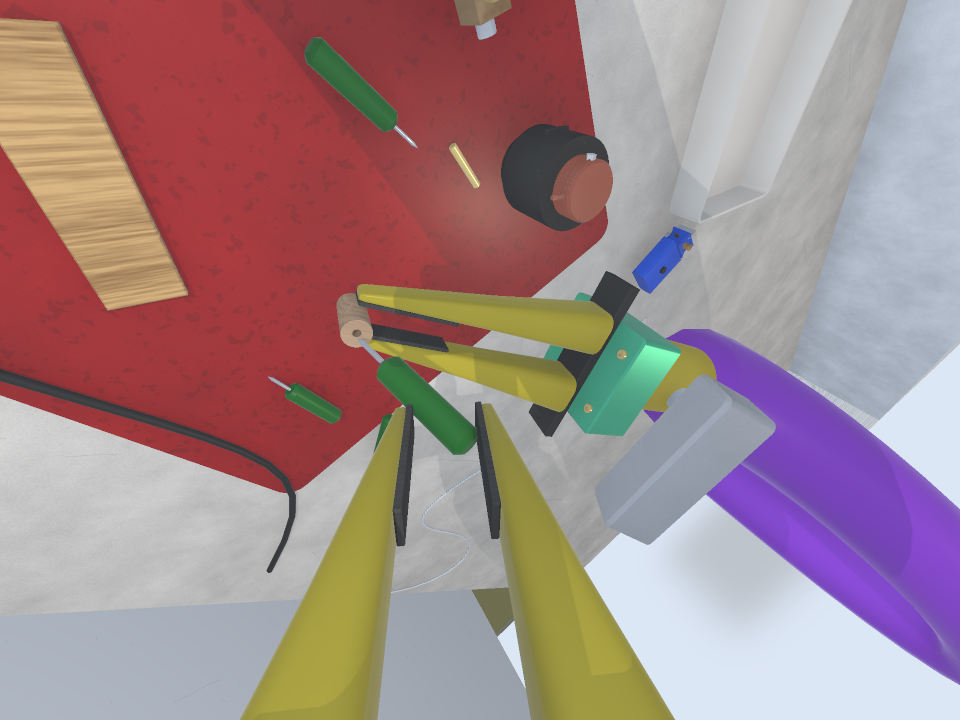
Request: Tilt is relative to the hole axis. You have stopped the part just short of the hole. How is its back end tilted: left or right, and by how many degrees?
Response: Right, 27°
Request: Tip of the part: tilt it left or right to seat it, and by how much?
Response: Right by 27°
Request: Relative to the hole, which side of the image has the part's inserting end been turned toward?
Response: Left
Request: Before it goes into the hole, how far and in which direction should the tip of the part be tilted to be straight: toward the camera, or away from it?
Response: 20° away from the camera
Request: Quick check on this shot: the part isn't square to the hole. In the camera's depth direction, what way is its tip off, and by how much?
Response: Toward the camera, 20°
